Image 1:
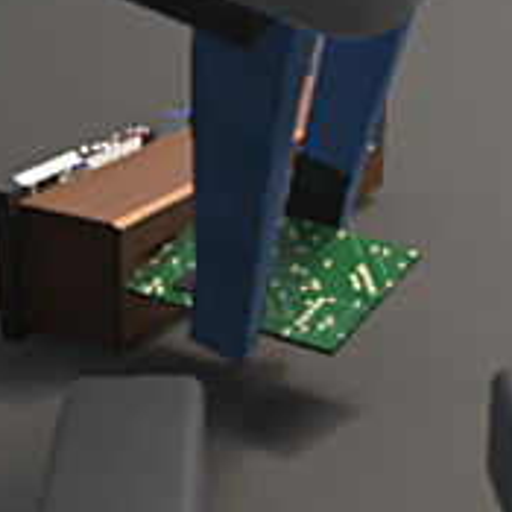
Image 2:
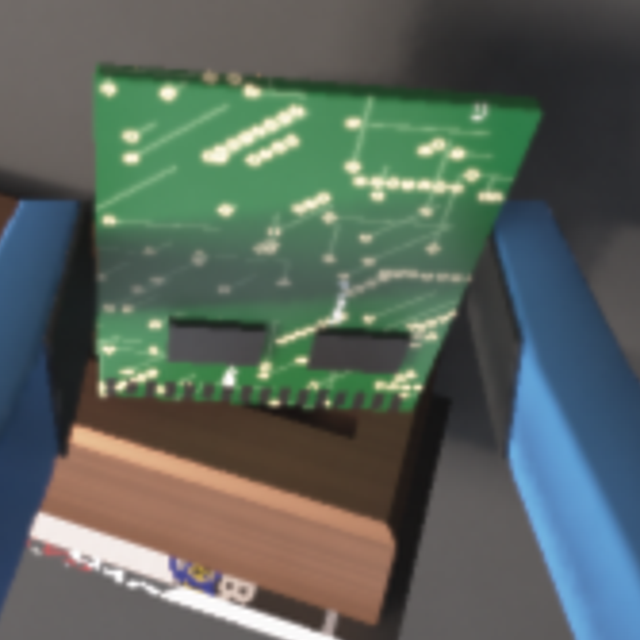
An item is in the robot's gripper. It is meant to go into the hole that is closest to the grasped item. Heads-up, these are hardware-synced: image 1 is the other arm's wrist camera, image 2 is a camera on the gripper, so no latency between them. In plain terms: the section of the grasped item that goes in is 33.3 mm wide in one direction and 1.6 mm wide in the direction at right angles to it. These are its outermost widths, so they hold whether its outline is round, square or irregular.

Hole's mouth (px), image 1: (182, 237)
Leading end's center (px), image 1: (173, 244)
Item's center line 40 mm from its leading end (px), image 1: (335, 290)
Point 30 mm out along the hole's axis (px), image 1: (307, 265)
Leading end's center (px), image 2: (256, 397)
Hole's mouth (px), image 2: (204, 381)
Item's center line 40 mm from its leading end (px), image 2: (305, 167)
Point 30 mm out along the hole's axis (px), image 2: (195, 216)
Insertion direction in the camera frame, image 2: [-0.02, 0.69, 0.73]
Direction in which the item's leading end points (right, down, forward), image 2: [-0.11, 0.67, 0.74]
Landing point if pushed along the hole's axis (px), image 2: (256, 404)
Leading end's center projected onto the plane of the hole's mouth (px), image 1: (166, 242)

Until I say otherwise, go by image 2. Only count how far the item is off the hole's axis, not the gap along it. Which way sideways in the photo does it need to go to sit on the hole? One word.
left

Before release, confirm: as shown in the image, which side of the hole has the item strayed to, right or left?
Right

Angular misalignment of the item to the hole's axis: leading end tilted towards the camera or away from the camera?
Away

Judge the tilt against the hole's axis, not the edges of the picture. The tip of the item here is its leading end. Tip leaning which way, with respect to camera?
Away from the camera.

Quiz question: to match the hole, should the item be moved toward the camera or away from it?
Away from it

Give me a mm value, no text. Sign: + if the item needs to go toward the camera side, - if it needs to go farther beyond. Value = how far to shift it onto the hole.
-3

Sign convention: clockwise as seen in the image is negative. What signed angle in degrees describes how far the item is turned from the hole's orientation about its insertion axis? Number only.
17.4

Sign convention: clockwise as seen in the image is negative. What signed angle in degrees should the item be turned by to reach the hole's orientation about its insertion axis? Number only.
-17.4

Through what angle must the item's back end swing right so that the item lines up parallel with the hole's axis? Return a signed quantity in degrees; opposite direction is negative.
-5.2

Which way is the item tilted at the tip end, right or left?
Left
